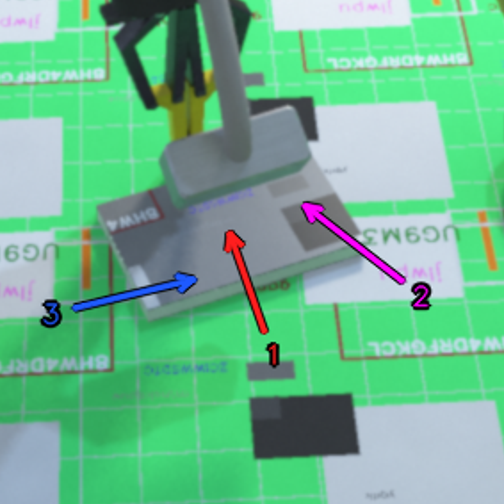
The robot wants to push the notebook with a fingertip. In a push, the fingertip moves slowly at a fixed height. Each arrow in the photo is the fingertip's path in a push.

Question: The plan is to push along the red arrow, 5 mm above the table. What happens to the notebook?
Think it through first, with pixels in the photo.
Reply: The push goes from (264, 331) to (230, 233).
In the photo, it goes mostly up.
The center of mass is at (229, 229).
The push's line passes through the center of mass.
Pushing up, through the center of mass, slides it with almost no turn.
Answer: It slides along with almost no turn.
